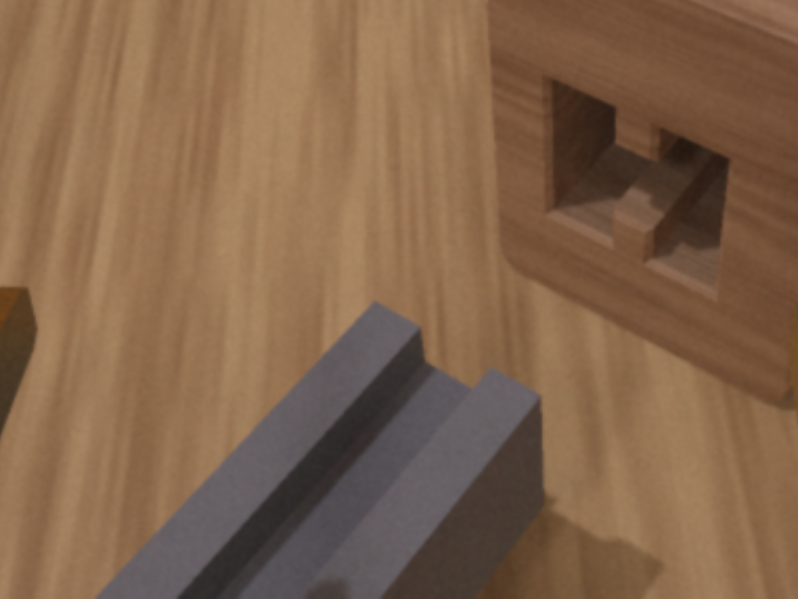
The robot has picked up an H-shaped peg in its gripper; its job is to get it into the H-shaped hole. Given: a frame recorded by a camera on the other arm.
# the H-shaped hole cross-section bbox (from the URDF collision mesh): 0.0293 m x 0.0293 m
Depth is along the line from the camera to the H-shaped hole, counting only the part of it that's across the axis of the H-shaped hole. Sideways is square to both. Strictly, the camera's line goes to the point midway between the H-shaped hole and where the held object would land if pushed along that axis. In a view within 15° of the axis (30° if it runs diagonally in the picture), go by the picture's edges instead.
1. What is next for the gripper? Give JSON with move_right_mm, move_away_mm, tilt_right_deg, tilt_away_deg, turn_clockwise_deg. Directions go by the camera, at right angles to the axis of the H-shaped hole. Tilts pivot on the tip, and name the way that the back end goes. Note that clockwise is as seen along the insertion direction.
{"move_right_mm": -1.1, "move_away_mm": 0.0, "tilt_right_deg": 0, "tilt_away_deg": 0, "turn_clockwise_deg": 0}

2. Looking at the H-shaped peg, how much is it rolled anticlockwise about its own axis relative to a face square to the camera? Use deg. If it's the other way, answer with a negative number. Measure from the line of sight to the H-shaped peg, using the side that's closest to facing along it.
24
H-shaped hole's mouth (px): (631, 190)
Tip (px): (461, 404)
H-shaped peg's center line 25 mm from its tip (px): (338, 551)
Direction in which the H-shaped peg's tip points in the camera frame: [0.57, -0.59, 0.57]
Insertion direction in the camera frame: [0.57, -0.59, 0.57]
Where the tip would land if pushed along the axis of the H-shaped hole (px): (637, 194)
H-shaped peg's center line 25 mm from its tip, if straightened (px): (338, 551)
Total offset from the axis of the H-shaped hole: 1.1 mm
